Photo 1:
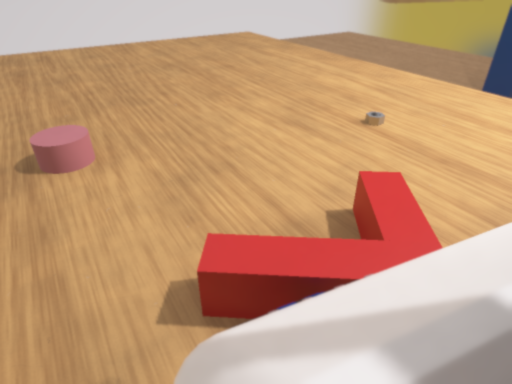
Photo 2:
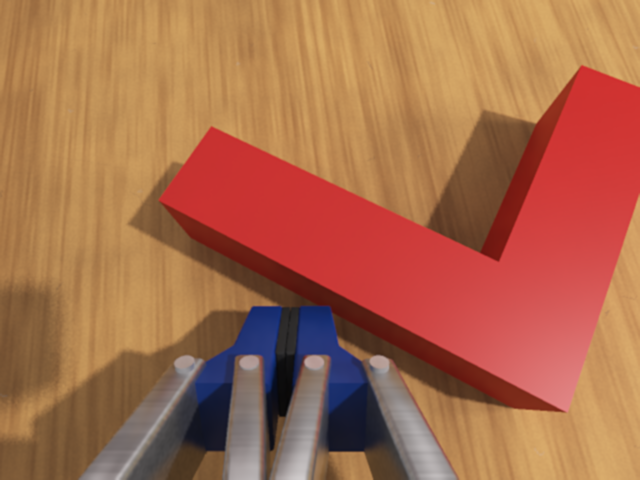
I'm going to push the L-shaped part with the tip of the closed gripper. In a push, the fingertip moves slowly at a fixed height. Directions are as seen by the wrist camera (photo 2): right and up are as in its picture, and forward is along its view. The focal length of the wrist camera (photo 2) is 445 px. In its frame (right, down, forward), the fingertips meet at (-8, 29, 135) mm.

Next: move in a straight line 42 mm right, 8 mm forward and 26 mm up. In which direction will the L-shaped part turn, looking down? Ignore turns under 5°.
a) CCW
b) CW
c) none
c

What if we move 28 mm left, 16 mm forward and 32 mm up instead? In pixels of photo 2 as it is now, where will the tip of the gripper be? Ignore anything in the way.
(212, 233)

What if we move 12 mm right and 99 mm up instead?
(332, 10)
